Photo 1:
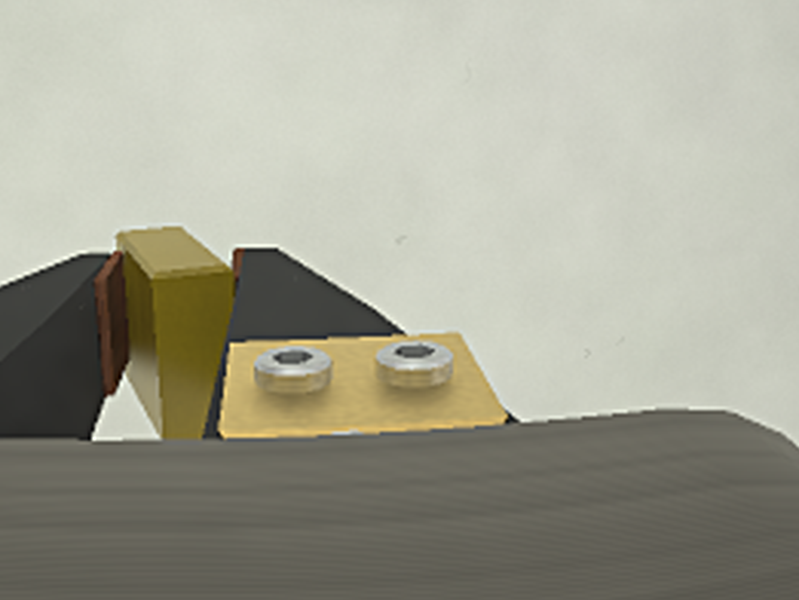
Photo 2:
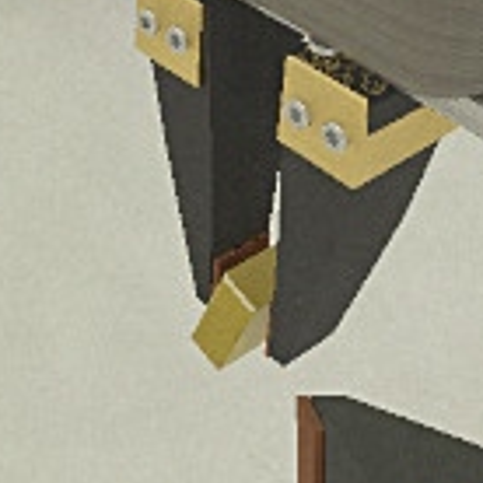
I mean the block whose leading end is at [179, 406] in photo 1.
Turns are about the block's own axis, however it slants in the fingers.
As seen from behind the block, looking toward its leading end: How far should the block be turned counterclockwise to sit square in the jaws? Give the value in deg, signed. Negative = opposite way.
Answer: -19
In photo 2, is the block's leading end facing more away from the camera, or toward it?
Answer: toward
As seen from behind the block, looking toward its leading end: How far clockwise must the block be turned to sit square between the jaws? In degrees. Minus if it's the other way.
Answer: 19
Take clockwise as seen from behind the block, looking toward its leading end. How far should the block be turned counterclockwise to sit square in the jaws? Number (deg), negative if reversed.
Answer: -19
